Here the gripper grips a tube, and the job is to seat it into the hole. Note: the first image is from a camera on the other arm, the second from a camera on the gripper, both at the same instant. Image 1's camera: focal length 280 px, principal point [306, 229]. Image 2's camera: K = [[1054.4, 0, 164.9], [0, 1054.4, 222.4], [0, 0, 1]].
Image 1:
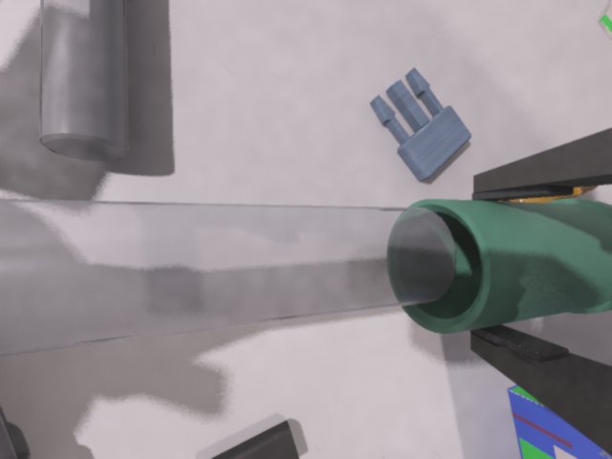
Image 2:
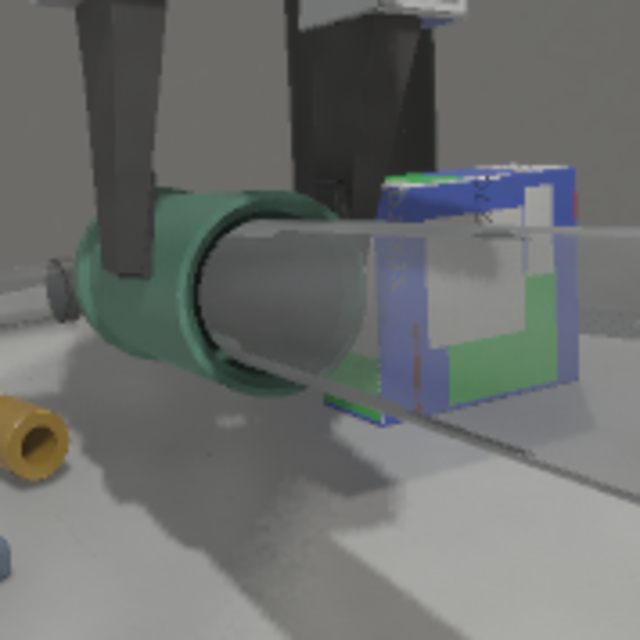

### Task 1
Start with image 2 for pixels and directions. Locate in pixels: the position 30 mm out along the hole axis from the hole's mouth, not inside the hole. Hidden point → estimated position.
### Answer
[377, 312]
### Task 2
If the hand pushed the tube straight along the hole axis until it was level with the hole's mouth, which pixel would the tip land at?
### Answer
[259, 291]
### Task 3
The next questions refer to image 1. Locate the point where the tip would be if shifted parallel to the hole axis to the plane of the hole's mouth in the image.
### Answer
[428, 253]
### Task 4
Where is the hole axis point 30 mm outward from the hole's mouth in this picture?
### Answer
[309, 272]
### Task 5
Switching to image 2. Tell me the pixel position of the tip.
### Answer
[266, 292]
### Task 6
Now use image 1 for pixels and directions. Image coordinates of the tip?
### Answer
[420, 254]
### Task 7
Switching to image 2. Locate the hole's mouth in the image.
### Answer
[275, 294]
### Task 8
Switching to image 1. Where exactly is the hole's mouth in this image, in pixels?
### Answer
[427, 264]
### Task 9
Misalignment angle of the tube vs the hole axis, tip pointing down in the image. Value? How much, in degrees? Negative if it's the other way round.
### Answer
0
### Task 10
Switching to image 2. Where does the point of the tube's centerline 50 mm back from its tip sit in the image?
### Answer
[468, 330]
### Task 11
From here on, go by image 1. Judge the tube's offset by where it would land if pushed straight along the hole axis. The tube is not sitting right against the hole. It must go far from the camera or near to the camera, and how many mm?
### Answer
Far from the camera, by 0.8 mm.
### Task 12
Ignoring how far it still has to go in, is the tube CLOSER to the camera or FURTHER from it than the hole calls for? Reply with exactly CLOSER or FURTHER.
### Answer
CLOSER
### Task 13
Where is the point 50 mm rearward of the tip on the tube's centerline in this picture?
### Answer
[187, 266]
